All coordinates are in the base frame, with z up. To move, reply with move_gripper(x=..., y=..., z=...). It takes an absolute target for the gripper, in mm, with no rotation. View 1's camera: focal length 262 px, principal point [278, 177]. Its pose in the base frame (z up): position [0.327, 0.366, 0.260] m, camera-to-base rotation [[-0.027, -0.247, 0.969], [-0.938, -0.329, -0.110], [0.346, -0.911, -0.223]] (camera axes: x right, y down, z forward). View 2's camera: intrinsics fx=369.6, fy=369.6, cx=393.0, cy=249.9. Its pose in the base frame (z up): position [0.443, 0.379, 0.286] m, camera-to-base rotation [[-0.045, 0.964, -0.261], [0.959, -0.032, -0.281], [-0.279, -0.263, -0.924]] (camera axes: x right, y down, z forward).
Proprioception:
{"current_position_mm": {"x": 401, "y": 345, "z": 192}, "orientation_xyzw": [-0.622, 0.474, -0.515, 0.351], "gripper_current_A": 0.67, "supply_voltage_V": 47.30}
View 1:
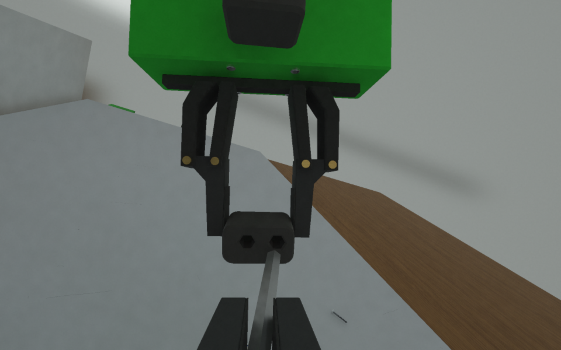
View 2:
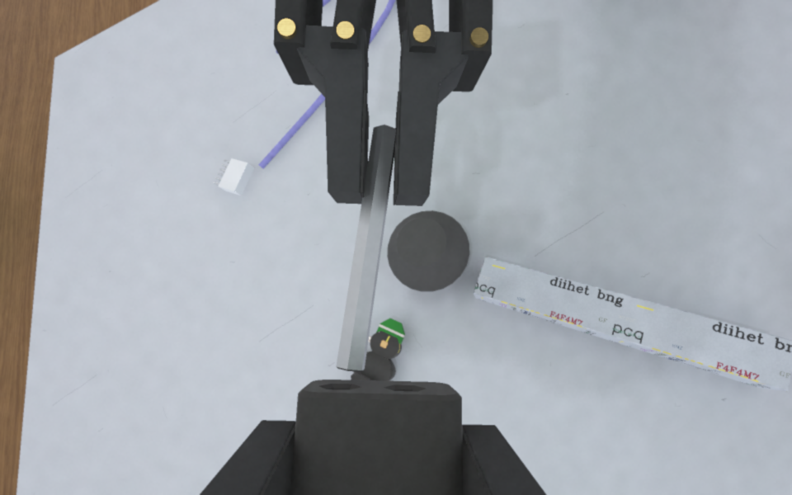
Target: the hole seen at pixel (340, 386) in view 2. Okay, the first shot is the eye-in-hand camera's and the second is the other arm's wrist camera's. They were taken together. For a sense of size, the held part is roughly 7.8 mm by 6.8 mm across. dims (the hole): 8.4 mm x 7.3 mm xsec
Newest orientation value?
[-0.622, 0.474, -0.515, 0.351]
